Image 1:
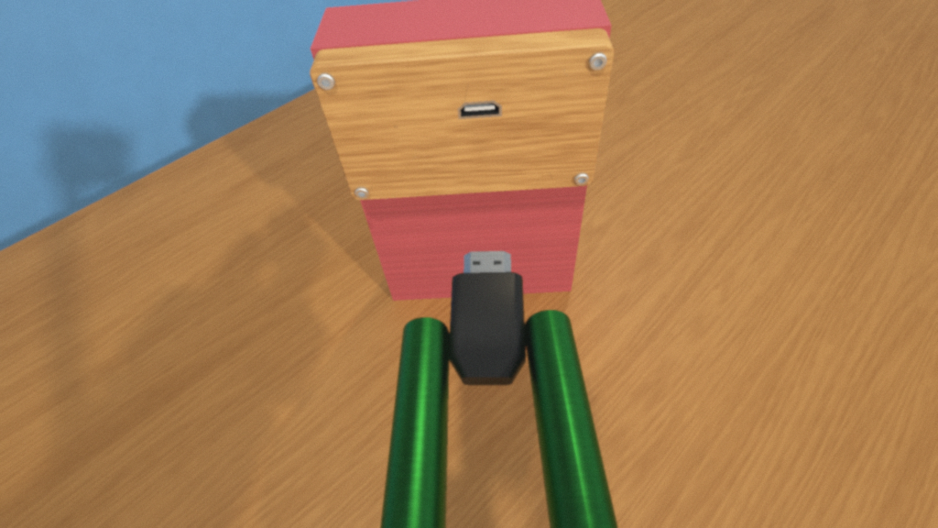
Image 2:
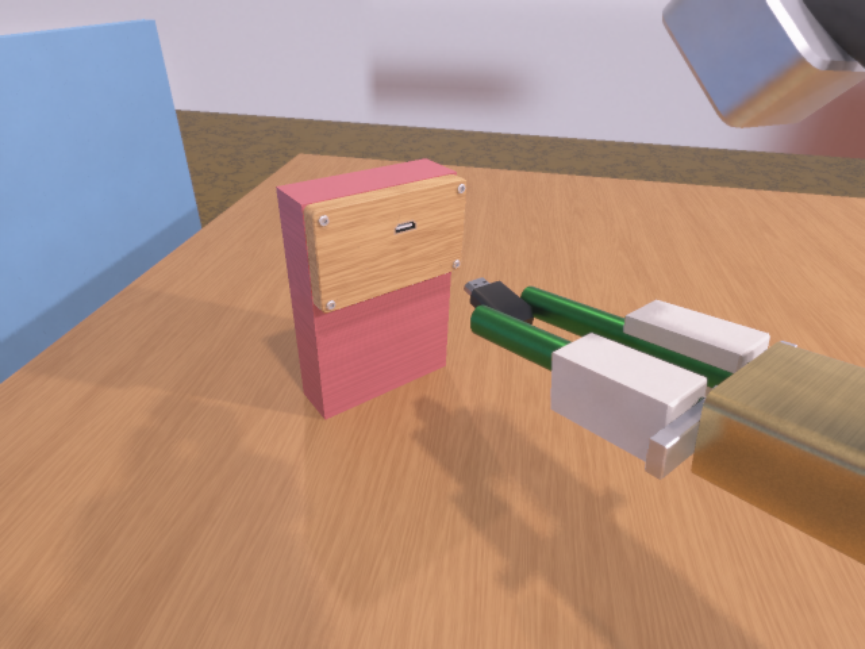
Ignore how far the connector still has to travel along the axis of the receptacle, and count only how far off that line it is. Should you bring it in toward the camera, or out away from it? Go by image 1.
In toward the camera
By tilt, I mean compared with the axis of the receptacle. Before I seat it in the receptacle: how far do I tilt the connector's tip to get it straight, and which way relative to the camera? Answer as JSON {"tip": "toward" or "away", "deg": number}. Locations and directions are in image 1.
{"tip": "away", "deg": 7}
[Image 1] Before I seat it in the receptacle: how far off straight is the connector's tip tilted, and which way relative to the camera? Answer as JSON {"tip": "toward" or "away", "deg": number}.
{"tip": "toward", "deg": 7}
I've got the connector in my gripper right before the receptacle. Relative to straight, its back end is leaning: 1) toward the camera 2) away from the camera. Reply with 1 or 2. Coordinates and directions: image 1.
2
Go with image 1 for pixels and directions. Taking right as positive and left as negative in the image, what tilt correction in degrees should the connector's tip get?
-2°
